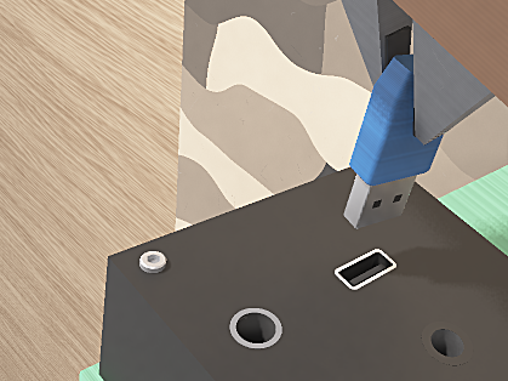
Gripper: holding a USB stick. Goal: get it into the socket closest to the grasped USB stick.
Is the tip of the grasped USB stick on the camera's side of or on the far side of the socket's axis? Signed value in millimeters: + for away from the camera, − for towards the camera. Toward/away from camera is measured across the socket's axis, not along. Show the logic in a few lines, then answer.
Tip at [372, 215], socket at [366, 268]
Gap along the axis ≈ 11.5 mm
Pushed straight in, it lands at [358, 256]
Its miss has a component of 8.5 px away from the camera
Scale that way ≈ 3.24 px/mm
Offset = 8.5 / 3.24 = 2.6 mm
So: 2.6
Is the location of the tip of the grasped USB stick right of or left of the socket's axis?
left
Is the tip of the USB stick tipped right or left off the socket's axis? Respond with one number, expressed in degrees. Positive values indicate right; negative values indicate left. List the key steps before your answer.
Tip at [372, 215]
20 mm back along its center line: [401, 134]
If it were straight, that would be at [401, 134]
The difference has a component of 0.1 px left
At about 5.43 px/mm, that's 0.1 / 5.43 = 0.0 mm
Its back end leans asin(0.0 / 20) = 0° that way
So: 0
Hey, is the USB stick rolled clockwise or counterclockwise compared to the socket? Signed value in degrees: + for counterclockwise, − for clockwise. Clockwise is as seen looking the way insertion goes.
-8
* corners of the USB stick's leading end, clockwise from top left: [342, 215], [388, 202], [401, 216], [355, 230]
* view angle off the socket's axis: 48°
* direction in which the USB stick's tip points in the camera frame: [-0.31, 0.77, 0.55]
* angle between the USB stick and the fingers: 24°
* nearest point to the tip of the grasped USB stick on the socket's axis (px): [381, 227]
